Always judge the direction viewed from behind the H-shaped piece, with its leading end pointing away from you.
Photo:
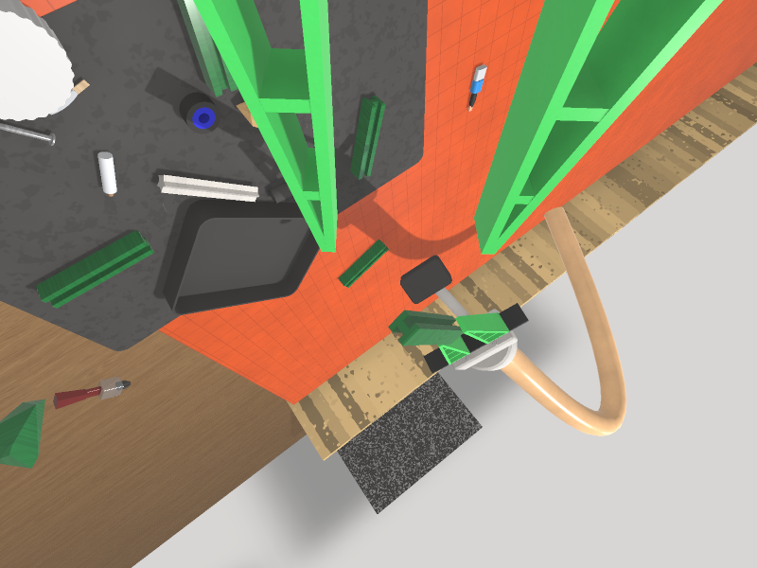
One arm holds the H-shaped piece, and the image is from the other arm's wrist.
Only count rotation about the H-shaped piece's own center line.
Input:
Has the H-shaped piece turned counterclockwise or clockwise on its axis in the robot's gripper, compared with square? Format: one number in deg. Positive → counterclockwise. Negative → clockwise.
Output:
-12
